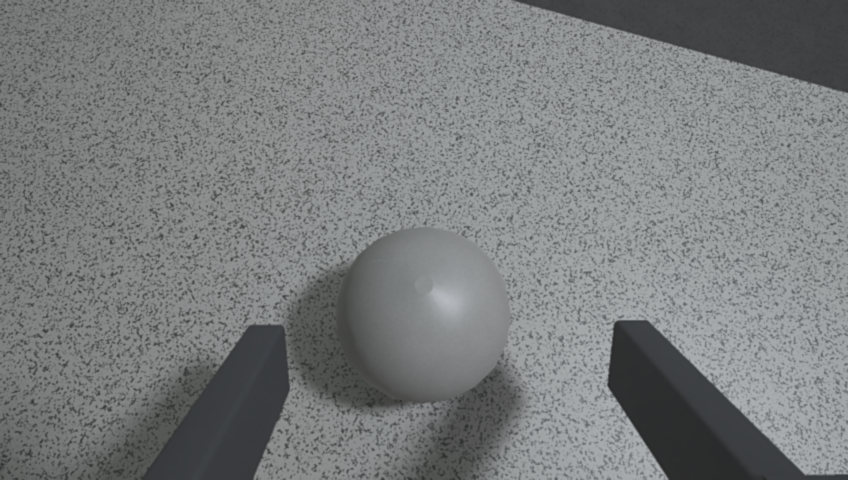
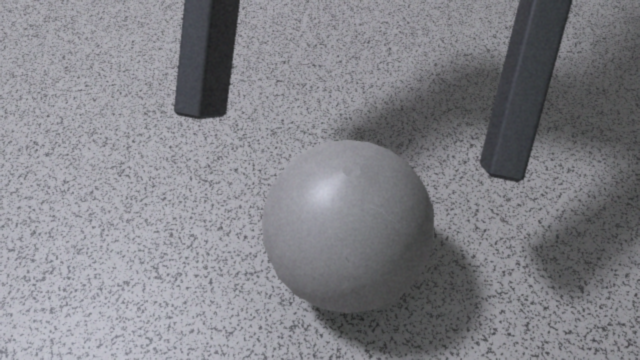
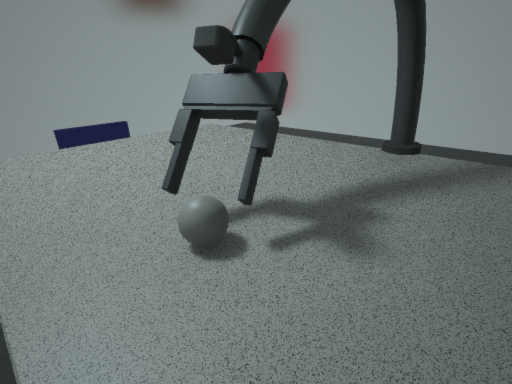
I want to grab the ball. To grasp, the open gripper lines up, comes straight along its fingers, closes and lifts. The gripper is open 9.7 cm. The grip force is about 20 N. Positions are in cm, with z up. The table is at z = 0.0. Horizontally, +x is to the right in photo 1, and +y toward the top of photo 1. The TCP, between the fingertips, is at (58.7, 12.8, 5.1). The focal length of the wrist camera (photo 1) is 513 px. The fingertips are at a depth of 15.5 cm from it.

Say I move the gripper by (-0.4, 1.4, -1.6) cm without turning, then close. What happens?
It's held firmly, and lifts cleanly.

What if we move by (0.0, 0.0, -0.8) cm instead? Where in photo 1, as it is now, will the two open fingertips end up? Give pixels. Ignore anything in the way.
(294, 362) and (599, 358)
